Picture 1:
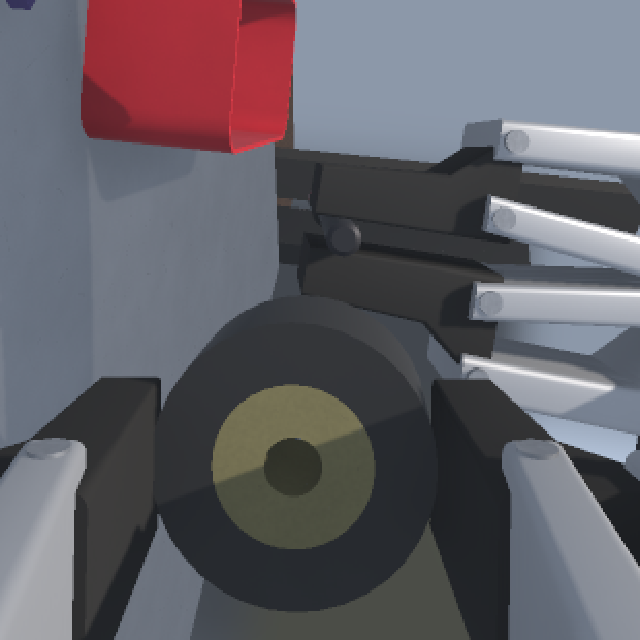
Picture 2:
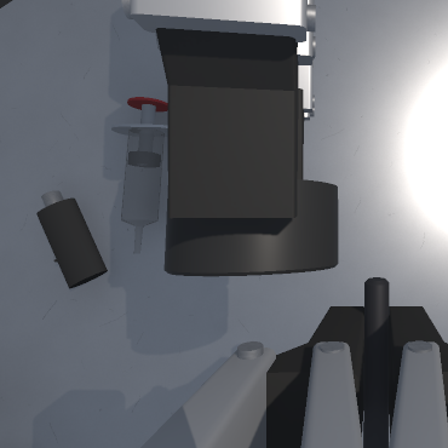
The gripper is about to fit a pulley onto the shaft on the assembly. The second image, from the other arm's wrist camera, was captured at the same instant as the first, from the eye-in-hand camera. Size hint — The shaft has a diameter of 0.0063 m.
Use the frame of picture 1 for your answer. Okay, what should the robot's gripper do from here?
Tilt the pulley's tail end 5° right, pivoting on its leading end. Shift the pulley 7.1 mm right and 30.4 mm toward the top of the picture. Then guide it straight on.

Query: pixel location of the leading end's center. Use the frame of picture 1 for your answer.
(304, 415)

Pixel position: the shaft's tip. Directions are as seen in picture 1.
(344, 239)

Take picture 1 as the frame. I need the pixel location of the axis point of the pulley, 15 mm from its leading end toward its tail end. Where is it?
(296, 450)

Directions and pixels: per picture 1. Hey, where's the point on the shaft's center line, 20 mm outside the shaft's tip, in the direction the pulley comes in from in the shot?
(351, 254)

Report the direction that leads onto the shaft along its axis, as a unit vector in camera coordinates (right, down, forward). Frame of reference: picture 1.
[-0.04, 0.02, 1.00]

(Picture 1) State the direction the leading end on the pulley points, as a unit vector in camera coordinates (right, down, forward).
[0.05, 0.01, 1.00]

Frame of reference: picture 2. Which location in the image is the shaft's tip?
(376, 279)

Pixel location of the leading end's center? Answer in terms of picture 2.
(256, 268)

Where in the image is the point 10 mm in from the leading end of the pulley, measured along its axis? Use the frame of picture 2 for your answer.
(256, 229)

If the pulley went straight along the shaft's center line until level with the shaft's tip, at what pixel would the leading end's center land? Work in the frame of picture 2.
(256, 277)

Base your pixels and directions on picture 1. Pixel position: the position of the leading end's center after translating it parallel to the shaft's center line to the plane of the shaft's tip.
(304, 410)
